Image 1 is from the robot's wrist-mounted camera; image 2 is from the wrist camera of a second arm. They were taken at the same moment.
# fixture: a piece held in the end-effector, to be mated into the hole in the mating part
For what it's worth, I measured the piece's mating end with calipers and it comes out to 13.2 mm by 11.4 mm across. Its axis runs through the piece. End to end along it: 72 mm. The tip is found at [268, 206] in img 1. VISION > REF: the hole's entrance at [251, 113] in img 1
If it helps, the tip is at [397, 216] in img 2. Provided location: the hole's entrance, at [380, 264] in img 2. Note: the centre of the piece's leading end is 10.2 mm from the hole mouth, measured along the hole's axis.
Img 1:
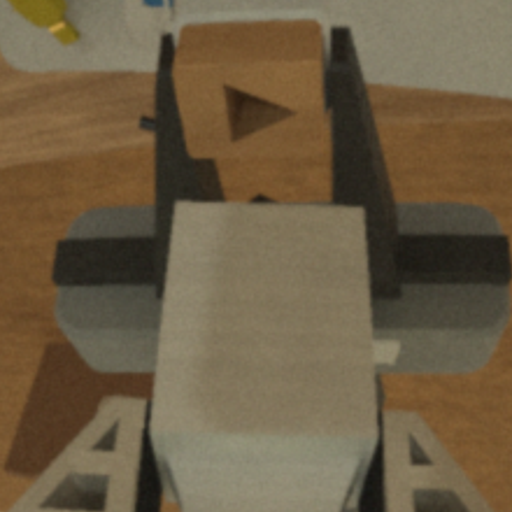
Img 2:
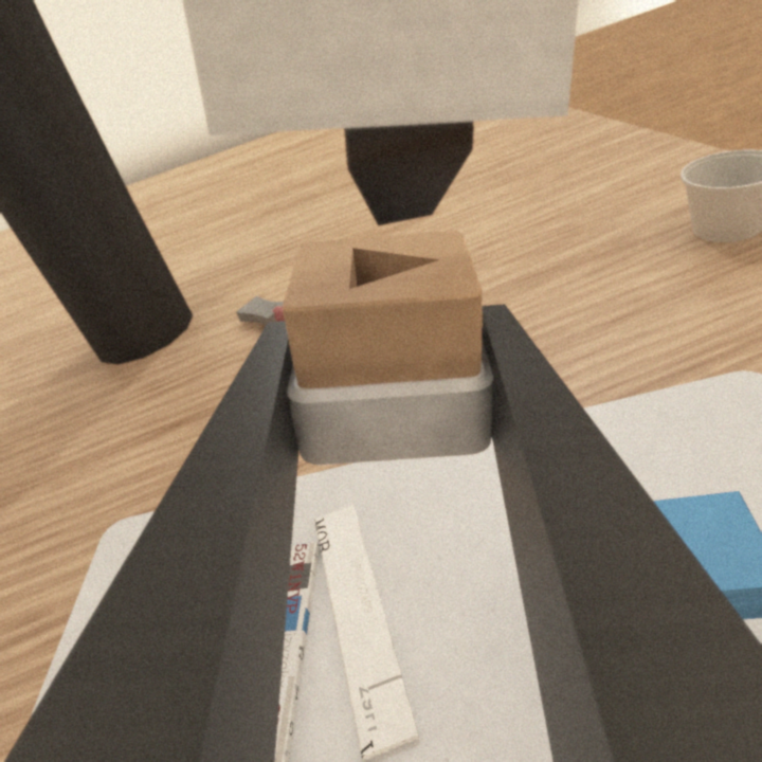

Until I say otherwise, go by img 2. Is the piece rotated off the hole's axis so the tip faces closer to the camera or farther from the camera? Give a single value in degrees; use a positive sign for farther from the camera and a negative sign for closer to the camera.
-3

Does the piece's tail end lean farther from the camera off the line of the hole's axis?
Yes

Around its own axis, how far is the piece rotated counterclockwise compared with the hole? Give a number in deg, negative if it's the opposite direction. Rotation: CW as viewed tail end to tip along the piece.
-5

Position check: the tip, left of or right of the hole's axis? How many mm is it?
Right, 2.4 mm

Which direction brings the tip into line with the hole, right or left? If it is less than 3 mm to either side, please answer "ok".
ok

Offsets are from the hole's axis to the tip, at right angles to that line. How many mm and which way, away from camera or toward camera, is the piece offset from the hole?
12.0 mm toward the camera.

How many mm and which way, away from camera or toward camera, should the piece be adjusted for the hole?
12.0 mm away from the camera.
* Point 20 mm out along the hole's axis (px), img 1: [244, 204]
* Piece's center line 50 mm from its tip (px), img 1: [262, 482]
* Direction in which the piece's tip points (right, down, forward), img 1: [0.03, -0.86, 0.51]
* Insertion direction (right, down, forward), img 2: [0.08, 0.83, 0.56]
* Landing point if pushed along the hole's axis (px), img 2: [403, 304]
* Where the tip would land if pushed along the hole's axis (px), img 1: [271, 163]

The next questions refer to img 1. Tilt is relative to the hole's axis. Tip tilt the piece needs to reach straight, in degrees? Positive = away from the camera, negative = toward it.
-3°

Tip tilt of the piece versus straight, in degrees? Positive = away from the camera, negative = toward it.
+3°
